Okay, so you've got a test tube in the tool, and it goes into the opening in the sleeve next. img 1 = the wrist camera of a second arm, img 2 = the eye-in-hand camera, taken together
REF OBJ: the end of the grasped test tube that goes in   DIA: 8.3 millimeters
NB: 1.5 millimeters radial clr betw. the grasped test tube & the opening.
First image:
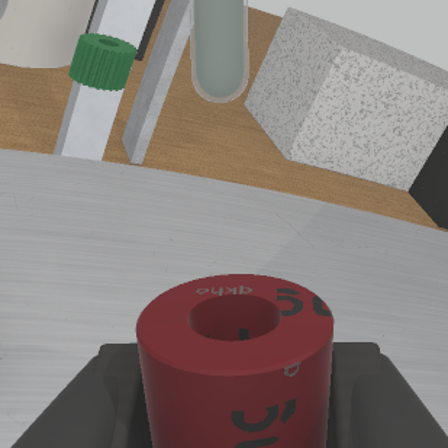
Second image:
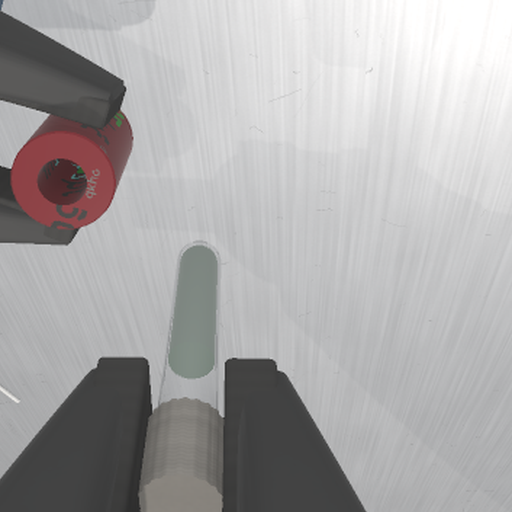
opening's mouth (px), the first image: (234, 316)
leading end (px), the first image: (220, 102)
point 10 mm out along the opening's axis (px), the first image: (231, 239)
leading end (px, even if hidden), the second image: (199, 252)
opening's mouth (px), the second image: (62, 182)
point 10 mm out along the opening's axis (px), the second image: (51, 200)
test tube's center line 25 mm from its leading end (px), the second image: (194, 323)
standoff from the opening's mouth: 19 mm
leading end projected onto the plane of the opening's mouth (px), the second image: (203, 211)
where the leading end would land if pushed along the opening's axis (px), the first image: (224, 219)
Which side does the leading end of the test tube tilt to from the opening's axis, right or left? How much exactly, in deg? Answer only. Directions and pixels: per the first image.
0°
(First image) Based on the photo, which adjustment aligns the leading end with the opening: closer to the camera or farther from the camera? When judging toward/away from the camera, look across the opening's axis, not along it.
closer
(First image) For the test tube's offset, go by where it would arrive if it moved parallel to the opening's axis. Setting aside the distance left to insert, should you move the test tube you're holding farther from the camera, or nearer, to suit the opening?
Nearer
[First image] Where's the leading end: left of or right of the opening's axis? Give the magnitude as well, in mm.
1 mm left
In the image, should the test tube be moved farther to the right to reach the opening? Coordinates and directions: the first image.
Yes
